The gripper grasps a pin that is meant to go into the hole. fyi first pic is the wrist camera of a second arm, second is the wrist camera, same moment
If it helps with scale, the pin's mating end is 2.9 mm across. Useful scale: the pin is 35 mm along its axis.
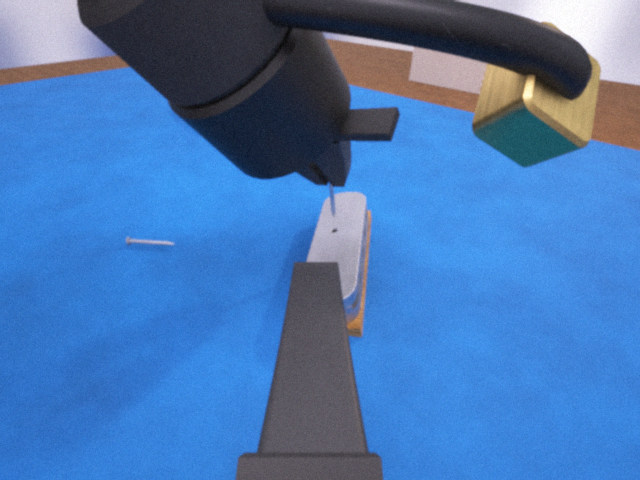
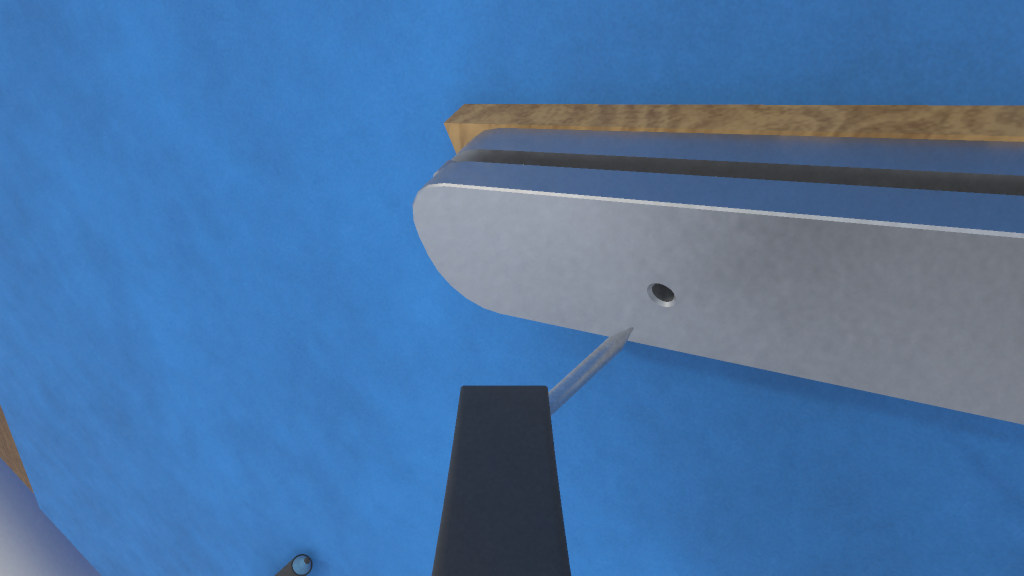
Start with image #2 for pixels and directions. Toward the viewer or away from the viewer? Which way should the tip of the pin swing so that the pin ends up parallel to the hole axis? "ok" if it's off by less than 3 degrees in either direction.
Away

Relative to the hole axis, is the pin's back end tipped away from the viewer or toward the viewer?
Away

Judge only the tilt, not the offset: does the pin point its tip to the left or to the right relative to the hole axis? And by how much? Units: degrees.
Right, 12 degrees

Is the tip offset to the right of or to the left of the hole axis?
Left

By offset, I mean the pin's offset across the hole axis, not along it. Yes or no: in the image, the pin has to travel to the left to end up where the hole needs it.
No

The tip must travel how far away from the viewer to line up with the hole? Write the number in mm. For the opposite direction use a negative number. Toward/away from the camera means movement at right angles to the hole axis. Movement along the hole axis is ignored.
1

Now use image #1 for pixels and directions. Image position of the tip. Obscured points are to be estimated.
(334, 218)

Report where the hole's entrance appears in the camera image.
(334, 230)

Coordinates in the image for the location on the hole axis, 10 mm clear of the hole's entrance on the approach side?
(331, 218)

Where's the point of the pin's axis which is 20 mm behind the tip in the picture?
(331, 189)

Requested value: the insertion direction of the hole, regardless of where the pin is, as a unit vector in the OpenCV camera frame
[0.19, 0.81, 0.56]

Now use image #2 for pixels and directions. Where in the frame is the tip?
(632, 327)

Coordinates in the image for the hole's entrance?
(661, 295)

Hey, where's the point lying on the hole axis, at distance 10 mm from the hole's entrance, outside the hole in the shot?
(635, 335)

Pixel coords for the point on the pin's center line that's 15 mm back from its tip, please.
(570, 384)

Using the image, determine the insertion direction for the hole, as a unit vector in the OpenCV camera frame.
[0.53, -0.65, 0.54]

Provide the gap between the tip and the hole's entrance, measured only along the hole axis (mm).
10 mm

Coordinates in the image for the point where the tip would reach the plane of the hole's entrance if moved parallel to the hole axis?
(658, 288)

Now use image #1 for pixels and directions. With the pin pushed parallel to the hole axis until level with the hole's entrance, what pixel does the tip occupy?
(336, 229)

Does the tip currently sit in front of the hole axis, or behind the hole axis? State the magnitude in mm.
0 mm
